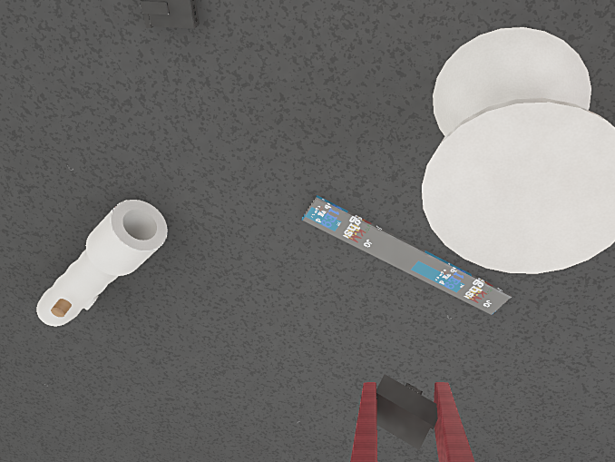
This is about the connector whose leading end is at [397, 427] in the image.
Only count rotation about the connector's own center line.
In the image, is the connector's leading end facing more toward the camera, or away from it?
away

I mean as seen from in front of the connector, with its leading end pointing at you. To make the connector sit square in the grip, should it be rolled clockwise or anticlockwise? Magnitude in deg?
28 deg clockwise
